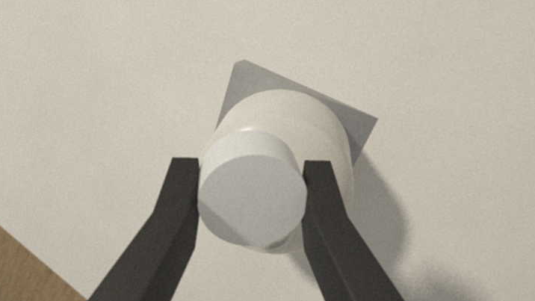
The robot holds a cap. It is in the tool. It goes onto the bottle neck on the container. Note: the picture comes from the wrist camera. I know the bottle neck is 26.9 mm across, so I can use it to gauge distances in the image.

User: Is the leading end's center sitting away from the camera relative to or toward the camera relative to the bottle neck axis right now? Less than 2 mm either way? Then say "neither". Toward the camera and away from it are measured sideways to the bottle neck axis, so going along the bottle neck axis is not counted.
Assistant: toward

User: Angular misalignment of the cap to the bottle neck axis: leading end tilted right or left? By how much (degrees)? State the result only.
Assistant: left, 14.1°

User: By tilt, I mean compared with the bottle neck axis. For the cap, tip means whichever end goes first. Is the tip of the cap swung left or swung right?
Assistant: It's swung left.

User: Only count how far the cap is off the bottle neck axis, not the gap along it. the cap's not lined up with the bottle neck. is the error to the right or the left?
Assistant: to the left

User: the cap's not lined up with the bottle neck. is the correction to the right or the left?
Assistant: to the right
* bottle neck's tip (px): (263, 227)
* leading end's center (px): (248, 175)
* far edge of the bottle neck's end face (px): (256, 251)
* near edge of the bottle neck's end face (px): (271, 201)
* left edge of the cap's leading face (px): (200, 167)
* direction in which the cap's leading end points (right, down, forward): [-0.09, -0.55, 0.83]
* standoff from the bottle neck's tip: 15 mm
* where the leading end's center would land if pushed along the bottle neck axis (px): (255, 156)
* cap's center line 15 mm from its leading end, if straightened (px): (240, 197)
